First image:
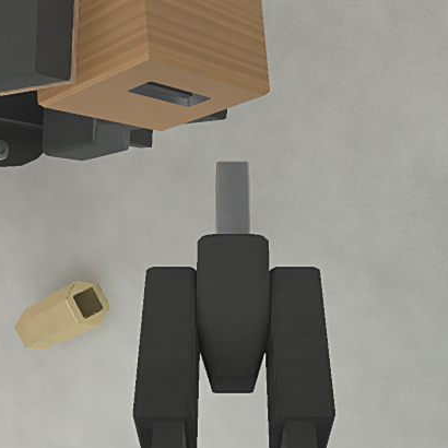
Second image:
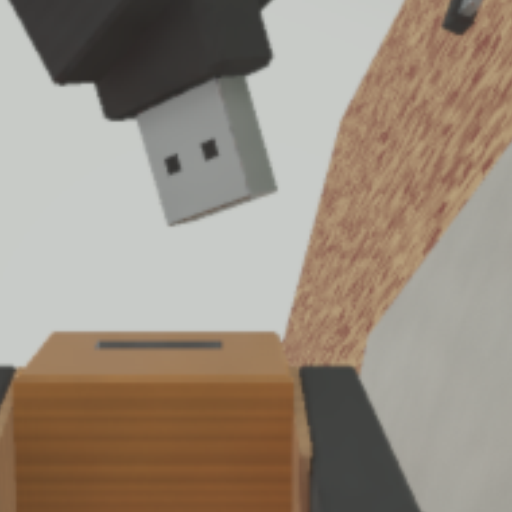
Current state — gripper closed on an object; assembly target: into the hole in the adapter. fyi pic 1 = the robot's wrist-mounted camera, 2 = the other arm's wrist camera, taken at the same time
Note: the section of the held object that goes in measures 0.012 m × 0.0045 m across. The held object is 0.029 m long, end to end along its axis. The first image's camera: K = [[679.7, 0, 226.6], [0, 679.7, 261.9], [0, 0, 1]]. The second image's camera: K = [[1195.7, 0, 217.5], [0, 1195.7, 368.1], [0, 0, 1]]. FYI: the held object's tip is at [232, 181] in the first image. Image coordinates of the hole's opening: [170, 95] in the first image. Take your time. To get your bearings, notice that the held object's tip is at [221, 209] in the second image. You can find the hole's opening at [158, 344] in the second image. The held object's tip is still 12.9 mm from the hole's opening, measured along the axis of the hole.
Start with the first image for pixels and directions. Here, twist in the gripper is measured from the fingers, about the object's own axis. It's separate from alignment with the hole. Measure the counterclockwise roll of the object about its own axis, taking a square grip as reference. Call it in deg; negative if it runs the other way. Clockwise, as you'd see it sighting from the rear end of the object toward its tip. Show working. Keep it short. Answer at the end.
Across its tip, its midline runs from [216, 181] to [248, 181]
Square in the fingers, that would run from [216, 181] to [248, 181]
So it's rolled about 0°
=> 0
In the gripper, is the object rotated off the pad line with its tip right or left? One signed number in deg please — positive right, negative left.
0
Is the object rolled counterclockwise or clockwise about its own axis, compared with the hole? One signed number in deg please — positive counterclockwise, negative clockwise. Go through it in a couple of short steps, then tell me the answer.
Across its tip, its midline runs from [216, 181] to [248, 181]
Matched to the hole, that would run from [220, 186] to [244, 176]
So it's rolled about 42° clockwise
=> -42
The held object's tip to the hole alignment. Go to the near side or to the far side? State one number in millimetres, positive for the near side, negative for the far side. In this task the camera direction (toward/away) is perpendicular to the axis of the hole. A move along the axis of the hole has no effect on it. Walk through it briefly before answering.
The first image: tip at [232, 181], hole at [170, 95]
The second image: tip at [221, 209], hole at [158, 344]
Let g be the gap along the axis, d the offset away from the first image's camera, and s the offset to the right in the first image
s ≈ 7.7 mm
In the first image it looks 12.6 mm out along the axis: 0.95 g + 0.32 d - 0.01 s = 12.6
In the second image it looks 6.5 mm across the axis (right is positive): 0.71 d + 0.7 s = 6.5
Solving: g = 12.8 mm, d = 1.6 mm
=> 1.6
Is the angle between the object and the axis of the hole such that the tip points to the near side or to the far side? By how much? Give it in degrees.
Far side, 17°
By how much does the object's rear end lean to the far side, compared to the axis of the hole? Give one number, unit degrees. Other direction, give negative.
-17
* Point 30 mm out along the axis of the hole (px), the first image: [188, 304]
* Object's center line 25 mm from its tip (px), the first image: [232, 351]
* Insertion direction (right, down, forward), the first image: [-0.09, -0.99, 0.08]
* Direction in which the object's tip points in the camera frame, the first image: [0.00, -0.93, 0.37]
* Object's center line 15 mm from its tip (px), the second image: [179, 64]
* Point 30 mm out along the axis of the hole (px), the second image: [155, 30]
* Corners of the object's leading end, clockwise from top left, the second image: [166, 227], [251, 197], [279, 191], [195, 221]
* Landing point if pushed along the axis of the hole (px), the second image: [221, 336]
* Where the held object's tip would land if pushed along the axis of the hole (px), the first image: [224, 94]
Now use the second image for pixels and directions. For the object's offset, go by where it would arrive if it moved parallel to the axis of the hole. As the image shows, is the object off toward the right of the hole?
Yes
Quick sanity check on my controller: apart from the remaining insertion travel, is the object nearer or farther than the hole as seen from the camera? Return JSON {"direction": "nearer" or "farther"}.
{"direction": "farther"}
